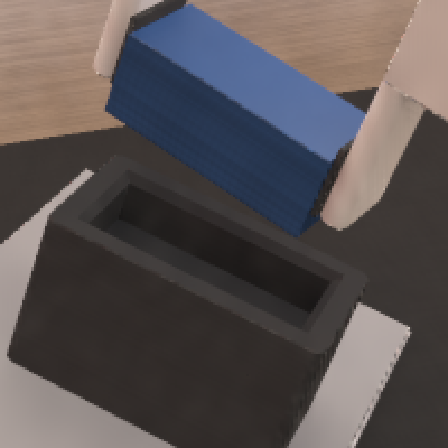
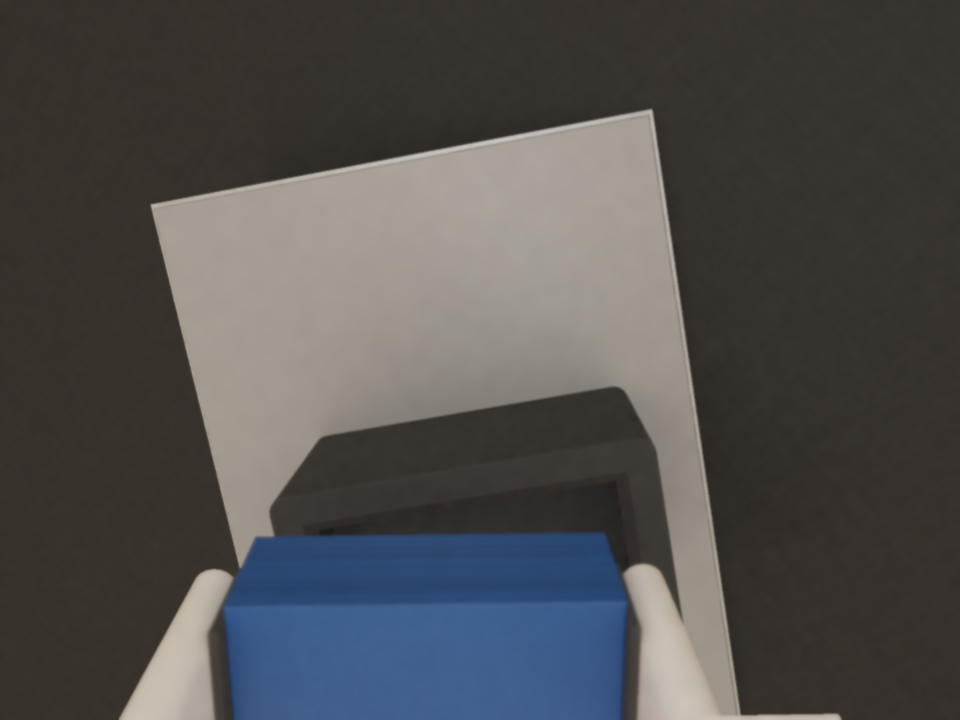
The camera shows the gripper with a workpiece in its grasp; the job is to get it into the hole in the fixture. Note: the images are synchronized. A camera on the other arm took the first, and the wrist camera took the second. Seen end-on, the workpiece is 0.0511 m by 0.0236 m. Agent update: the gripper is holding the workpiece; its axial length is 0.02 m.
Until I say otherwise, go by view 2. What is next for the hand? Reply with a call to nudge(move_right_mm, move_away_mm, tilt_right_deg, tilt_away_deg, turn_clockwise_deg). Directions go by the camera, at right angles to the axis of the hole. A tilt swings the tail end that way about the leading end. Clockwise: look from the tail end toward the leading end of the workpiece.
nudge(6.8, 3.1, -3, -4, -10)
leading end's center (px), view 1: (226, 154)
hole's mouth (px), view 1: (213, 247)
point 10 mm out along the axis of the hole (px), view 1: (227, 210)
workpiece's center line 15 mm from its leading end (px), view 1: (248, 98)
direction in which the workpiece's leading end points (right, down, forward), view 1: [-0.29, 0.73, 0.61]
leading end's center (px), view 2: (431, 605)
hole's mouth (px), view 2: (478, 576)
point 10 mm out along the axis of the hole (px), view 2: (476, 602)
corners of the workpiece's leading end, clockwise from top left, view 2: (255, 535), (604, 531), (599, 672), (265, 676)
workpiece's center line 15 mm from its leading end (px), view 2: (428, 663)
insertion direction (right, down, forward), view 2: [0.03, -0.19, 0.98]
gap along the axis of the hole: 19.6 mm
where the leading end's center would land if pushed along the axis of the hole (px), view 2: (441, 554)
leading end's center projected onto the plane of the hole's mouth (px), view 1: (199, 227)
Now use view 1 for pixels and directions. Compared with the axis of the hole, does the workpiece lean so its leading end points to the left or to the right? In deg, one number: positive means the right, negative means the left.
-1
